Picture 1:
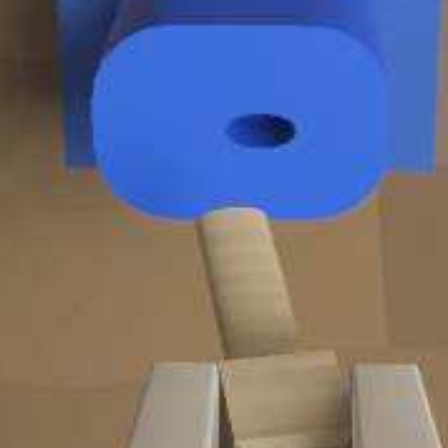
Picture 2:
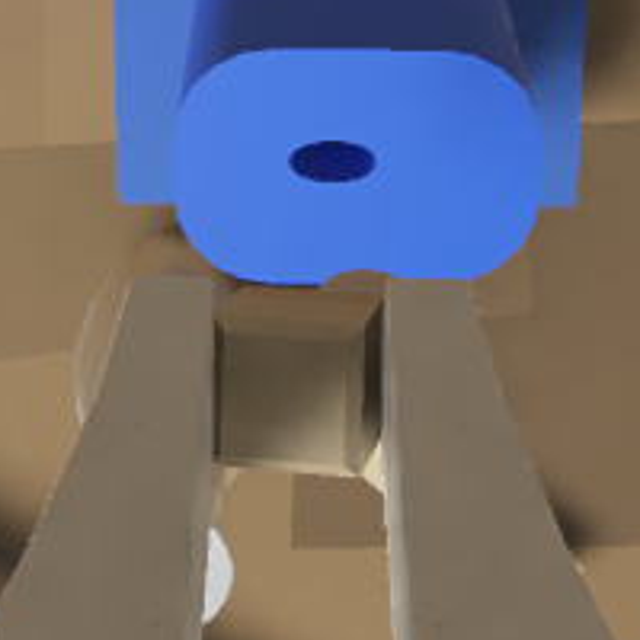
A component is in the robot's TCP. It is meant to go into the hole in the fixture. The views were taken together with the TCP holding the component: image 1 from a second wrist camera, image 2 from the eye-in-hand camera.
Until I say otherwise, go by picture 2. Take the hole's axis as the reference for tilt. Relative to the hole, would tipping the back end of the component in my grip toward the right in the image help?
Yes
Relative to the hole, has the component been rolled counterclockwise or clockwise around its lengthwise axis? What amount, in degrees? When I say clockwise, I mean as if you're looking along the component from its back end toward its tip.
0°
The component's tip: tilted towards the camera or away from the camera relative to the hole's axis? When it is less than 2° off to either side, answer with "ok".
Away
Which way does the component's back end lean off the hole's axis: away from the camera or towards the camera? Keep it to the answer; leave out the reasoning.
Towards
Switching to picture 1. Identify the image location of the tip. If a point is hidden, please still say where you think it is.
[231, 220]
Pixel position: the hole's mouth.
[260, 131]
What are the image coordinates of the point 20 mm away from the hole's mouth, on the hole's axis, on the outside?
[257, 197]
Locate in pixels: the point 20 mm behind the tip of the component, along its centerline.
[263, 352]
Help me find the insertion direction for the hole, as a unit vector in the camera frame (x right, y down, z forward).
[0.01, -0.36, 0.93]
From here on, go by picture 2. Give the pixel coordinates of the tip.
[367, 289]
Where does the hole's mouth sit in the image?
[332, 162]
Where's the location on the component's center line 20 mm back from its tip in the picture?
[326, 342]
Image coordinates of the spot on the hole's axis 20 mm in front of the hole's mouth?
[335, 252]
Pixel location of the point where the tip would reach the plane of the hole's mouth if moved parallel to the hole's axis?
[359, 163]
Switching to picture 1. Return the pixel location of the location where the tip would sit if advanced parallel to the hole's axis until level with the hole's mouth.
[238, 129]
